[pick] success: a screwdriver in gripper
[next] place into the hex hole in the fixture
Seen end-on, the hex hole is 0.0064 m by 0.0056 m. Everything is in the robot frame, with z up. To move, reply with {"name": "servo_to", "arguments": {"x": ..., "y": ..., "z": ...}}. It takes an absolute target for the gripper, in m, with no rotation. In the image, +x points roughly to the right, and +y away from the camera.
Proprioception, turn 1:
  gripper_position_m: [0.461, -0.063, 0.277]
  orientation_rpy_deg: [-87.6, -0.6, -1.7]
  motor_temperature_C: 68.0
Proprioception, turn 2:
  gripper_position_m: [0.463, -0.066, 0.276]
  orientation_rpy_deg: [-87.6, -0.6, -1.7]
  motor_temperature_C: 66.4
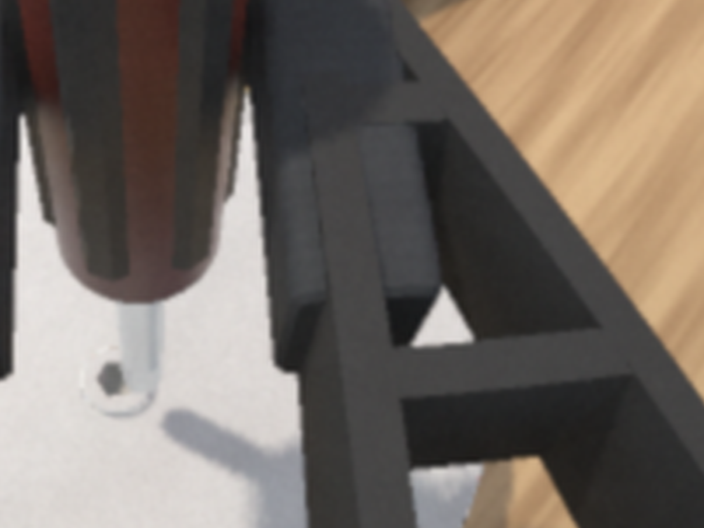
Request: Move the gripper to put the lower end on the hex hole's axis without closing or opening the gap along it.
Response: {"name": "servo_to", "arguments": {"x": 0.459, "y": -0.062, "z": 0.276}}
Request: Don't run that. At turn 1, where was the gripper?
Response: [0.461, -0.063, 0.277]
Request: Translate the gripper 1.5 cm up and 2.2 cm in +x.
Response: {"name": "servo_to", "arguments": {"x": 0.485, "y": -0.066, "z": 0.291}}
